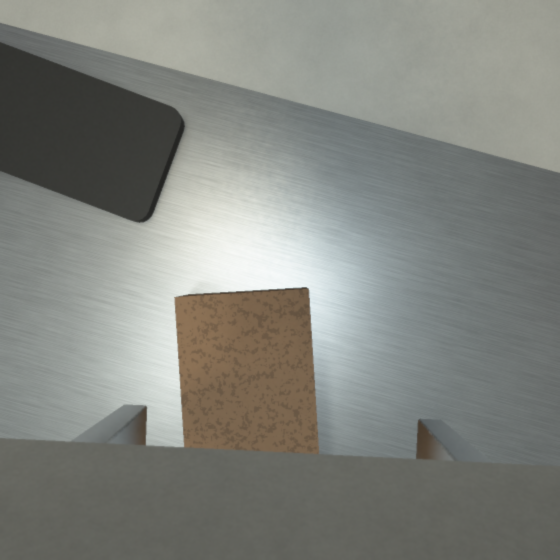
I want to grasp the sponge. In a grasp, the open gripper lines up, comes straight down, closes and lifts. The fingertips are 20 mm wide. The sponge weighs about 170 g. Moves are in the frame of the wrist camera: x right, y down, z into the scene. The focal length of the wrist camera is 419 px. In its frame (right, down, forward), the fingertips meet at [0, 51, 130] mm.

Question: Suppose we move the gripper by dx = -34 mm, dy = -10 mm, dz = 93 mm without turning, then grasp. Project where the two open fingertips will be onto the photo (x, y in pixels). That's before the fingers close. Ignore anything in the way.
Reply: [138, 352] and [295, 359]

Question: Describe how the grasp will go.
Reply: A finger hits the sponge on the way in.

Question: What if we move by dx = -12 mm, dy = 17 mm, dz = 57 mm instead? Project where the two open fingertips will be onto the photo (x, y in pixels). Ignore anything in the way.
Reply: [161, 427] and [348, 436]

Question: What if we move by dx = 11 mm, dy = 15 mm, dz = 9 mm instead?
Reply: [186, 471] and [440, 484]

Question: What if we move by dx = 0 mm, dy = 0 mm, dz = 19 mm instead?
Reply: [162, 417] and [398, 428]

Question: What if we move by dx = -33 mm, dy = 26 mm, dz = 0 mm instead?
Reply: [39, 518] and [308, 533]

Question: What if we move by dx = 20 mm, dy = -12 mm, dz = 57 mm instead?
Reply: [231, 362] and [419, 370]

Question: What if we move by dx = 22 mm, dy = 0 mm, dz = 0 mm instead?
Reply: [217, 437] and [488, 450]
